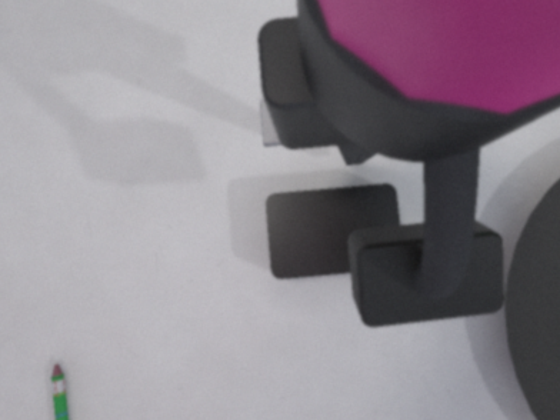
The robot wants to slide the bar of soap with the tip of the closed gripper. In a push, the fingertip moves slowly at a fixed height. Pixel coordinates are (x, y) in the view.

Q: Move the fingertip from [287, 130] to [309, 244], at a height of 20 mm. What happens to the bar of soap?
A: It slides, and turns counterclockwise by about 30° (seen from above).
